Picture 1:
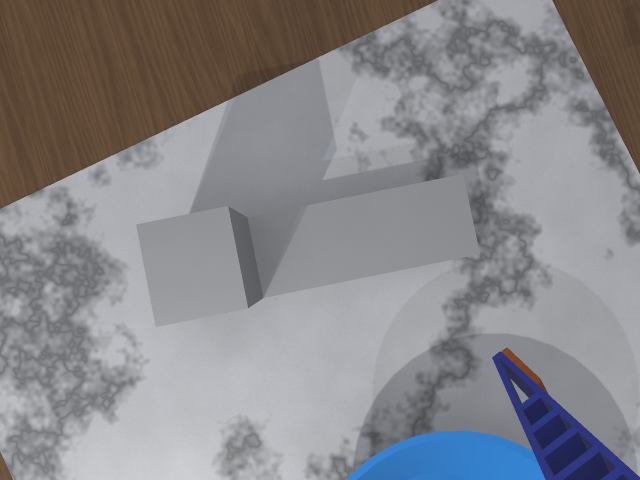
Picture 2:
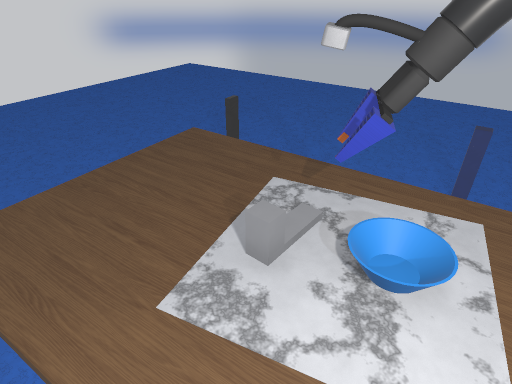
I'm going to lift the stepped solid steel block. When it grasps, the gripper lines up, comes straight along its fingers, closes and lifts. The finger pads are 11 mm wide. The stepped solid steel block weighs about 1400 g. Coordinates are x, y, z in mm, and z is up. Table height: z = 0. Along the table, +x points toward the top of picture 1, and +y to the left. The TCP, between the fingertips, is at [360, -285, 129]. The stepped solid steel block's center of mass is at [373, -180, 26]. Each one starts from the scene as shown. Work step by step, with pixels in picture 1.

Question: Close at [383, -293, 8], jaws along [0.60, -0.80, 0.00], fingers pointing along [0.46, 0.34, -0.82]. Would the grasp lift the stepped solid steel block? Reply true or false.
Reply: Open fingertips: [446, 271] and [544, 196]
Their height above the table: 8 mm
Way in: clear.
The fingers overlap it by 6 mm from their tips.
They only catch its edge, so the first finger pushes it aside.
Answer: false

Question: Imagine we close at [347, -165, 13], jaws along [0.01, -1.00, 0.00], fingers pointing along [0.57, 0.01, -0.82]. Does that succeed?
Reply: Open fingertips: [179, 306] and [306, 304]
Their height above the table: 13 mm
Way in: clear.
The fingers overlap it by 12 mm from their tips.
They meet a corner or a slope.
That's too steep for friction to hold.
Answer: No.
